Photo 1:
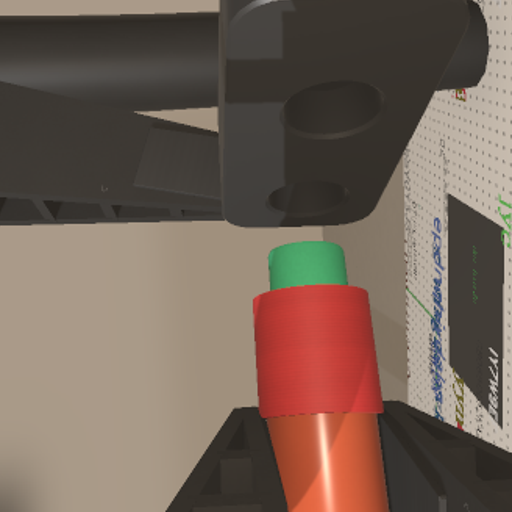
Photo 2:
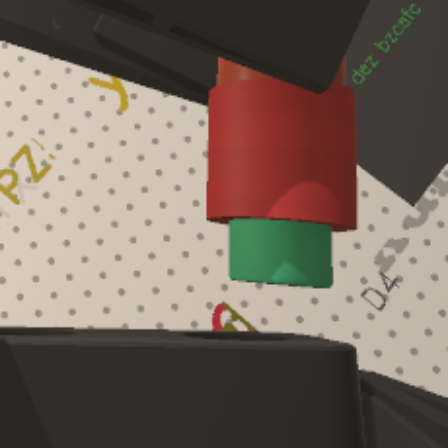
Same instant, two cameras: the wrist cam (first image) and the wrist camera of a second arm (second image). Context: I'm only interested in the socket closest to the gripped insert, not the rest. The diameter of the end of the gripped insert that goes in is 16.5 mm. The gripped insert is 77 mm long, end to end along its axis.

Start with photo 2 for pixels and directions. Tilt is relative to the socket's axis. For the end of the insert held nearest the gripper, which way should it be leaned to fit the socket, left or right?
left

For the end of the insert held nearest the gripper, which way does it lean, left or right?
right

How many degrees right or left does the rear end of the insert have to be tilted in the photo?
4° left.

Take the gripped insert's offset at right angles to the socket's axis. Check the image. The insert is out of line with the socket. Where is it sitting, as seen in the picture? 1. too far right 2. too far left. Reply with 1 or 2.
1

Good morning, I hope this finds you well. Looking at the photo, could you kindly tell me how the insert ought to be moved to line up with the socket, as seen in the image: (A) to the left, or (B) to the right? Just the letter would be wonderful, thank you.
A
